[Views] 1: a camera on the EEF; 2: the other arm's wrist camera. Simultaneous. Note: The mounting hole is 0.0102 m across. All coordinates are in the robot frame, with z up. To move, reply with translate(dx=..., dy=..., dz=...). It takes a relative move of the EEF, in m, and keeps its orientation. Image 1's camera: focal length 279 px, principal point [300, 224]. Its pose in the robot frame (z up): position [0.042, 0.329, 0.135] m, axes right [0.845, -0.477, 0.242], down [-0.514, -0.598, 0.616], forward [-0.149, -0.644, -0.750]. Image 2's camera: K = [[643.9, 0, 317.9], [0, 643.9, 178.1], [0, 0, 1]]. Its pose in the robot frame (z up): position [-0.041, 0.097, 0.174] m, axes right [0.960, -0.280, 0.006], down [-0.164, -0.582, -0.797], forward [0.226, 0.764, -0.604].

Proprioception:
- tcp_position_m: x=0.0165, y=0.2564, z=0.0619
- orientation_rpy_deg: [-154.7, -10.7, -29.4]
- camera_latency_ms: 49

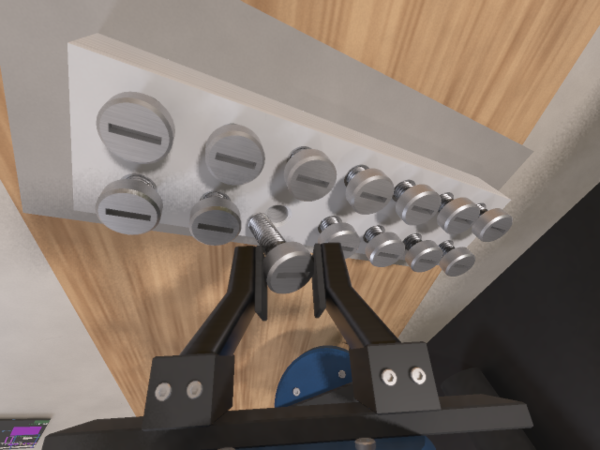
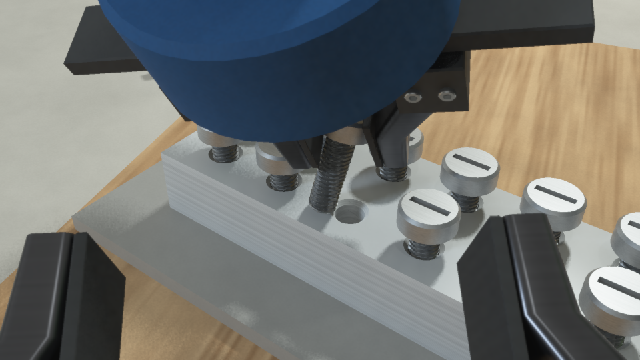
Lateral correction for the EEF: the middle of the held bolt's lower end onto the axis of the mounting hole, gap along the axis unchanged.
translate(dx=0.0085, dy=-0.0042, dz=0.0000)
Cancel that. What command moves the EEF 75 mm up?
translate(dx=0.0000, dy=0.0000, dz=0.0750)
